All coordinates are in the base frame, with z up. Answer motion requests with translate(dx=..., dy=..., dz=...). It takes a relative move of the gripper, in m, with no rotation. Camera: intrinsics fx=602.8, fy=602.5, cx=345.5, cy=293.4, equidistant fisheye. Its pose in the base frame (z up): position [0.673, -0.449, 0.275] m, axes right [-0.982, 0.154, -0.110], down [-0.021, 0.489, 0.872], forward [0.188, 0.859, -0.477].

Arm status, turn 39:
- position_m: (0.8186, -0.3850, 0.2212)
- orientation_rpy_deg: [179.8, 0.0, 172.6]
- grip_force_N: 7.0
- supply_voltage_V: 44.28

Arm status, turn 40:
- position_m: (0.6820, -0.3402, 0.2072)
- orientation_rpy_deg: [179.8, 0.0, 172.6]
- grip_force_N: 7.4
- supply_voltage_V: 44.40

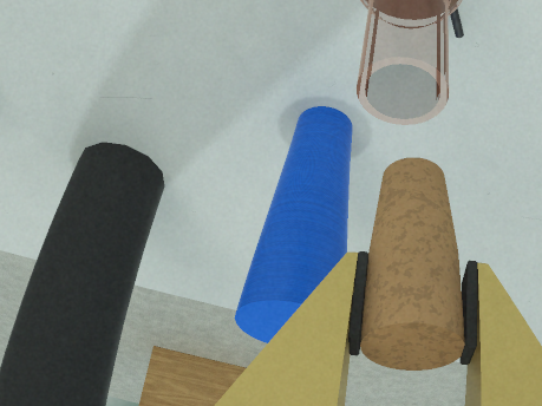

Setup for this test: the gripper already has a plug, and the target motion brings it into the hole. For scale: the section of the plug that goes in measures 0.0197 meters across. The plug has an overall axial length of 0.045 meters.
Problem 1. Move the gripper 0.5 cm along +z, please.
translate(dx=0.0000, dy=0.0000, dz=0.0050)
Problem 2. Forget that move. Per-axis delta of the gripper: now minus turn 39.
(-0.1366, 0.0448, -0.0140)
